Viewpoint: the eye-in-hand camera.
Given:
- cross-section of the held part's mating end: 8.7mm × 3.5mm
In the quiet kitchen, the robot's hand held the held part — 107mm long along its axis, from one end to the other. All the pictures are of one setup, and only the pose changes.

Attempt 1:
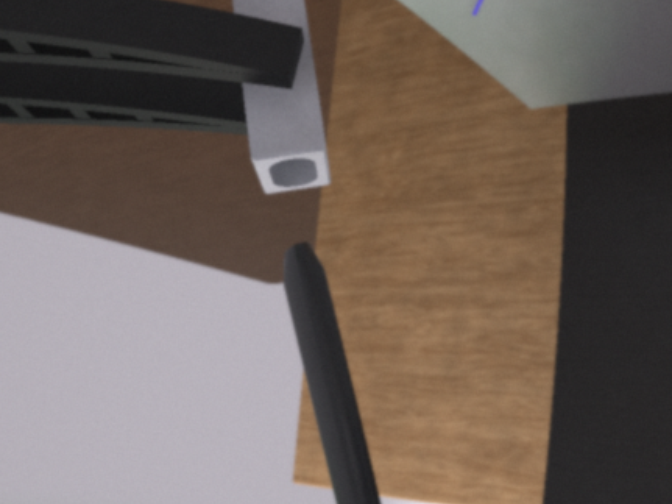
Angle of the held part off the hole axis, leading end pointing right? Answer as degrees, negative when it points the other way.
-6

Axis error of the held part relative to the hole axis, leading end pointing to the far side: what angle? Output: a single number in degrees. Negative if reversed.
-4

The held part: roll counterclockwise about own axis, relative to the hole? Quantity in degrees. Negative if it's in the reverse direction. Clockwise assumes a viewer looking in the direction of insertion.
-26

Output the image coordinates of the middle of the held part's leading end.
[296, 247]

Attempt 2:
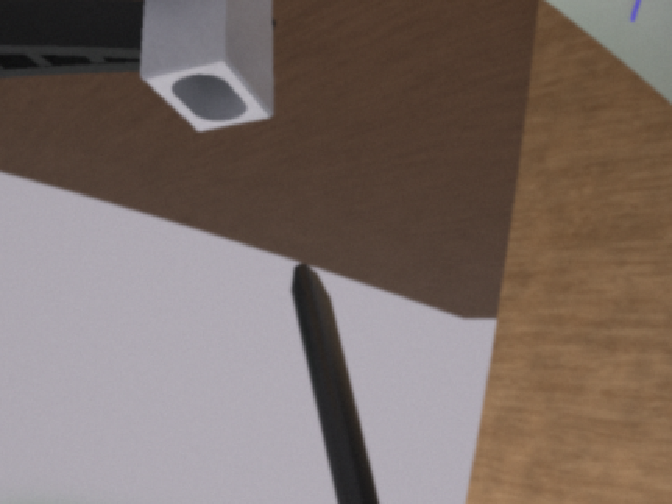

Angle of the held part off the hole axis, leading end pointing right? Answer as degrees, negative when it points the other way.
-9

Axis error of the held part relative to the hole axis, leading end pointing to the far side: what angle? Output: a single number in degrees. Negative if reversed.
14

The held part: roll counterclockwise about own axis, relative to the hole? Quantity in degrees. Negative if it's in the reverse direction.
8

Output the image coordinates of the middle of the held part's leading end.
[305, 271]

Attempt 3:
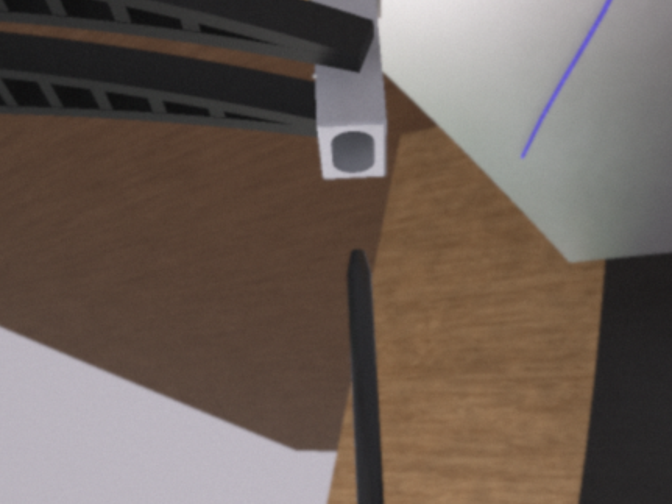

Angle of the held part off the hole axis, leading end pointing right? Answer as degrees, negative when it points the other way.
0

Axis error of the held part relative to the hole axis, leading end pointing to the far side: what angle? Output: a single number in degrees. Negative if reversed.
0

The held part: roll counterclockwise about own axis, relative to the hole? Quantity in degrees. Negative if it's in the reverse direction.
0

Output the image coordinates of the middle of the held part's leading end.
[358, 257]

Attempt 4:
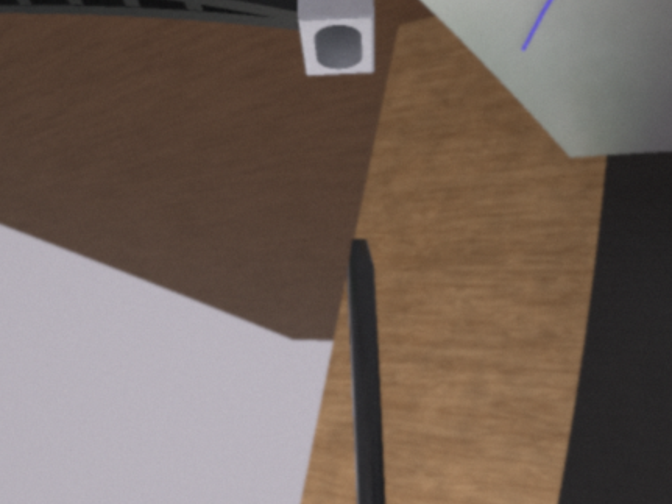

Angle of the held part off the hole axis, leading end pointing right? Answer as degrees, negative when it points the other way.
0

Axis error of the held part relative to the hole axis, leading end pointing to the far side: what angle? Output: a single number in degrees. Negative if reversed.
-1

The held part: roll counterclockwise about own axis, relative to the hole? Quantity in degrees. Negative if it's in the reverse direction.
-3

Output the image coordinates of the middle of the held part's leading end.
[358, 244]

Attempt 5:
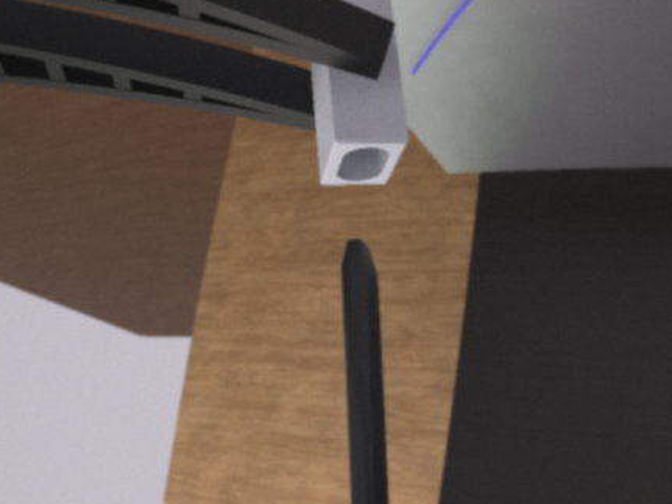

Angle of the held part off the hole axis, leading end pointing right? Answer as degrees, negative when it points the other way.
2

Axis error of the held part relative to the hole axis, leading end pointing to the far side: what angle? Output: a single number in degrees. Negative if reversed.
0

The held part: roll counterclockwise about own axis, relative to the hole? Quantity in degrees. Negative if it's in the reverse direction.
27

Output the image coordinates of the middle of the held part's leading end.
[358, 244]

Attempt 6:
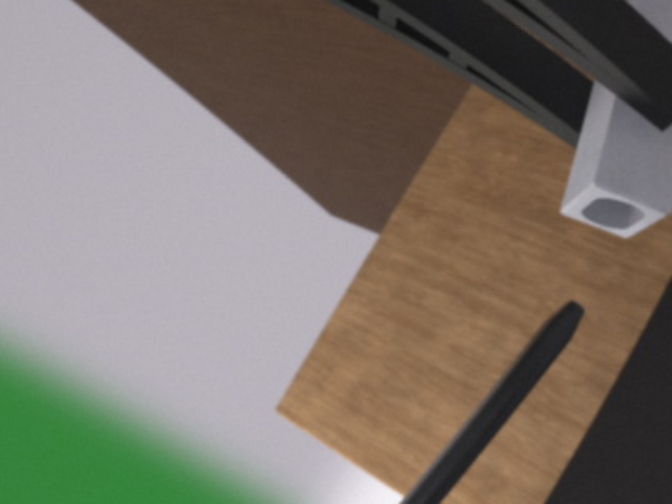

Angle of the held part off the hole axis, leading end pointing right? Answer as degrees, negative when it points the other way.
21

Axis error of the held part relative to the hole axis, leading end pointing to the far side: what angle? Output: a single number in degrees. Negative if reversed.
-2

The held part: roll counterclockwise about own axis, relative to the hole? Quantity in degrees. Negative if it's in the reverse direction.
3

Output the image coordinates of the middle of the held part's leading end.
[576, 305]
